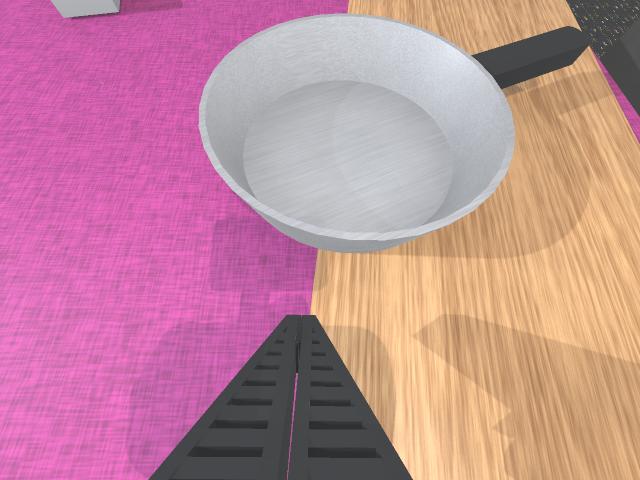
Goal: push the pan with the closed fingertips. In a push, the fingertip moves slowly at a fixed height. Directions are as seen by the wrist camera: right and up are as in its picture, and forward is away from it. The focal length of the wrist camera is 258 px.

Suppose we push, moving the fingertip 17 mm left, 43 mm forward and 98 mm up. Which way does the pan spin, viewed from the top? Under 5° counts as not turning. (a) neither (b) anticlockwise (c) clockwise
c

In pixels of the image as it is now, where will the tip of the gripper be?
(275, 122)

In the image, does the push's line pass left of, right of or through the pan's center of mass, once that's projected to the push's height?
Left of it
